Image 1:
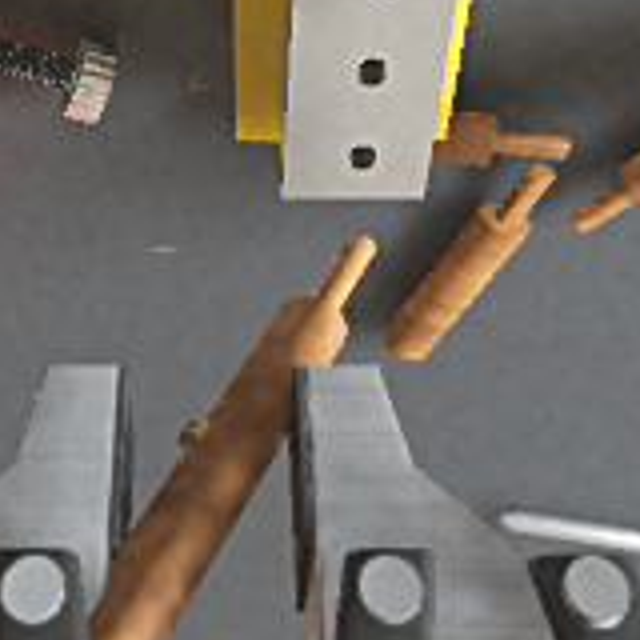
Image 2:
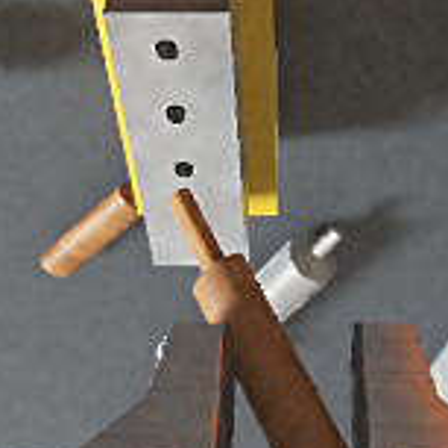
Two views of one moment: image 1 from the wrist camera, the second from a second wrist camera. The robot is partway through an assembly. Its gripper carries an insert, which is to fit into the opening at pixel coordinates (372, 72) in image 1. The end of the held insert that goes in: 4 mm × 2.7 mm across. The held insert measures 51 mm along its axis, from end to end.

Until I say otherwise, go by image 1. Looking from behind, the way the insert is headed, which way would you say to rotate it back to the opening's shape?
Counterclockwise.
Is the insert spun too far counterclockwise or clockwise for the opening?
Clockwise
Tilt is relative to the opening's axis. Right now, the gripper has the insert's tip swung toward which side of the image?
Right
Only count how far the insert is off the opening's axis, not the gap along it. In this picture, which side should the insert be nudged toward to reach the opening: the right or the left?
It should be nudged toward the right.
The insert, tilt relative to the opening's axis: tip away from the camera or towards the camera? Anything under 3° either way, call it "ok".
Away
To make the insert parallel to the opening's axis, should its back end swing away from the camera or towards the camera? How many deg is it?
Away, 13°
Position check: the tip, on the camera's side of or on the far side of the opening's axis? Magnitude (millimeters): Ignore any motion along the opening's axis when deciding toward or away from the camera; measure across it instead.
Far side, 5.7 mm
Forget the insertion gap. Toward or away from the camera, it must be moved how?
Toward the camera
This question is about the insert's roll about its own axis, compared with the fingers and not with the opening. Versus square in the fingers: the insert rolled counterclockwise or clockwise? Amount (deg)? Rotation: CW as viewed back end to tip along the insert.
Unclear from this view: probably between 62° clockwise and 24° clockwise. A closer look or another angle would help.
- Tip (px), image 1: [359, 246]
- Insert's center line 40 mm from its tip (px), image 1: [166, 555]
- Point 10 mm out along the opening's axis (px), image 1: [381, 137]
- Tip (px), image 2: [178, 196]
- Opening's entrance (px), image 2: [176, 114]
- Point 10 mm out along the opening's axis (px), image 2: [169, 166]
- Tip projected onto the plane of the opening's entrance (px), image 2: [190, 87]
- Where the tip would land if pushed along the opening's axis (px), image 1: [344, 111]
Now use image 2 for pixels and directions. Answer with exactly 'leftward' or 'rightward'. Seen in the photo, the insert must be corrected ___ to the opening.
leftward
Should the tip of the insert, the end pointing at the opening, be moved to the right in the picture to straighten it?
Yes
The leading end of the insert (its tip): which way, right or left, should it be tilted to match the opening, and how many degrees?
Right, 30°
